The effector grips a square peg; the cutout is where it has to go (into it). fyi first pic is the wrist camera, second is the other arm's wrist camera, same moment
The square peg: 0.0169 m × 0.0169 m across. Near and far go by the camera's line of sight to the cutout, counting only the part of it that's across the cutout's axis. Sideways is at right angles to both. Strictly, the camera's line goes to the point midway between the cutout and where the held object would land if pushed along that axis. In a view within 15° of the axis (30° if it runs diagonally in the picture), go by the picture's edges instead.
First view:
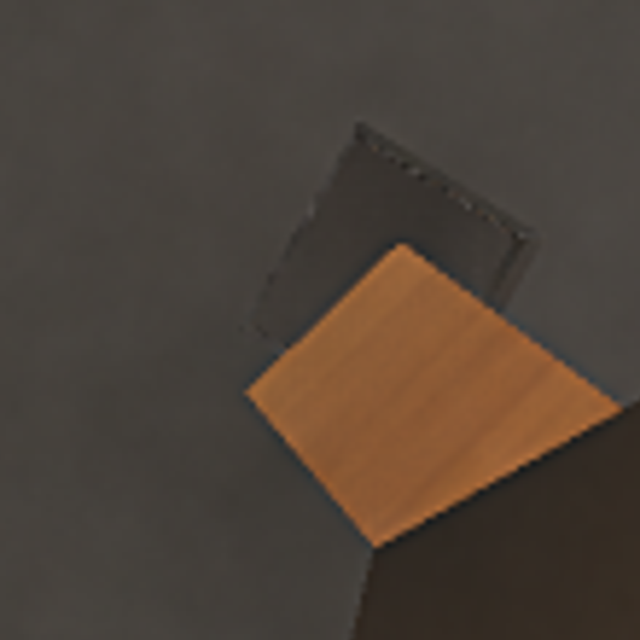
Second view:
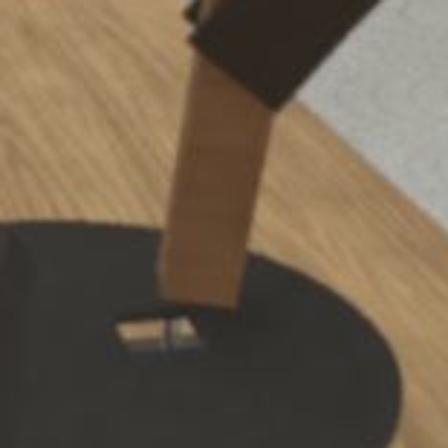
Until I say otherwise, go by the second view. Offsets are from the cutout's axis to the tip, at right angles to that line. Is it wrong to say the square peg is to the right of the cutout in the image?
No

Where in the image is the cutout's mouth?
(160, 327)

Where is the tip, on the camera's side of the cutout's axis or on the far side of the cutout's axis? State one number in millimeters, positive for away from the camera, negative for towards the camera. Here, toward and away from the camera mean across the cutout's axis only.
+2.5

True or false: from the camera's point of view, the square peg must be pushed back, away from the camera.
False

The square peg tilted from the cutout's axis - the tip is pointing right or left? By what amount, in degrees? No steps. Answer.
Left, 6°

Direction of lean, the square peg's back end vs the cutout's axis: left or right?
Right

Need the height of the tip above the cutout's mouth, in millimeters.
9.4 mm

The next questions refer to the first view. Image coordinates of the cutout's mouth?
(395, 283)

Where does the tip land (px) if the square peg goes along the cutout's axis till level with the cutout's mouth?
(351, 362)

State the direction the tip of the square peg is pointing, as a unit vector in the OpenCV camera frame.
[-0.39, -0.27, 0.88]

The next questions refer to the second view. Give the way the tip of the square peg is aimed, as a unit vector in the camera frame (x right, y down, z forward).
[-0.13, 0.86, 0.49]

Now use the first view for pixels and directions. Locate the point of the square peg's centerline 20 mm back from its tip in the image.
(470, 461)

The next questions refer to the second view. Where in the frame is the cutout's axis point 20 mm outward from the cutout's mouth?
(165, 246)

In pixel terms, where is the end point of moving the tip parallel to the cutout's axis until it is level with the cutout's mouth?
(192, 324)

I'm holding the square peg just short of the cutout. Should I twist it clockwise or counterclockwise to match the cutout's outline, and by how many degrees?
Counterclockwise, 15 degrees.

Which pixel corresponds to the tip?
(195, 287)

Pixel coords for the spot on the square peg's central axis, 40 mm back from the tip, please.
(226, 118)

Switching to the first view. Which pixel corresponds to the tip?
(391, 386)

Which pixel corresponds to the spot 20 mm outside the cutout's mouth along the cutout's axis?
(490, 328)

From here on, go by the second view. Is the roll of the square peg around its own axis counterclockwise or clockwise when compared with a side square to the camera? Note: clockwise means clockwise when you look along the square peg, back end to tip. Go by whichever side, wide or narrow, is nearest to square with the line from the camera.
Counterclockwise

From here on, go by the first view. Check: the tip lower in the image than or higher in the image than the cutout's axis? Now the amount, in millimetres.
Lower, 7.6 mm

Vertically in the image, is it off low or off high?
Low
